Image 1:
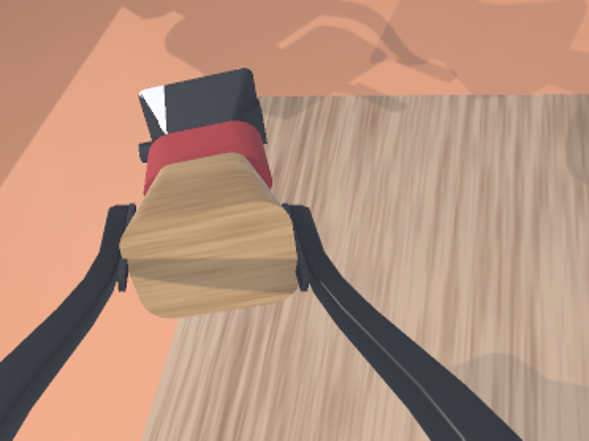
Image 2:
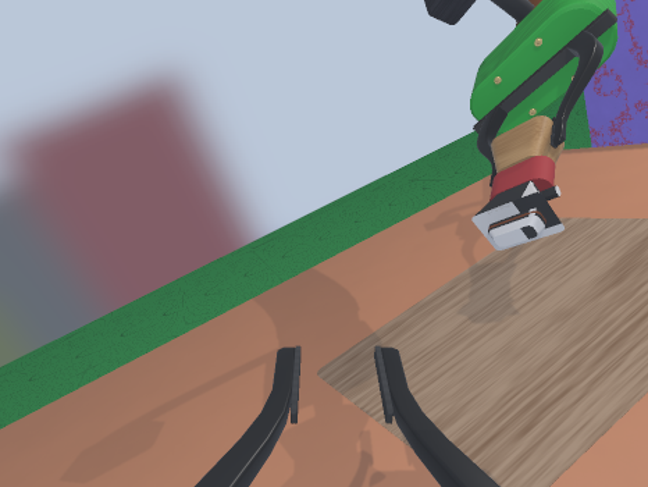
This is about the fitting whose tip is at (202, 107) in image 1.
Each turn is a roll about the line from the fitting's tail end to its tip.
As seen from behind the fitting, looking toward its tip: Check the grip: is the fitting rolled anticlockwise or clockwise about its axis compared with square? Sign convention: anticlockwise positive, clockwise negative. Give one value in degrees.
+13
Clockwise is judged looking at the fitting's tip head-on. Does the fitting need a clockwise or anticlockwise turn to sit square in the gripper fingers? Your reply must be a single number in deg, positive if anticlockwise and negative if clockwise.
+13
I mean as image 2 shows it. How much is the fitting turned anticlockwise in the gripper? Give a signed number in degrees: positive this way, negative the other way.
-13
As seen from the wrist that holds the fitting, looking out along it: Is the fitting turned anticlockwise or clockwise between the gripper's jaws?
Anticlockwise
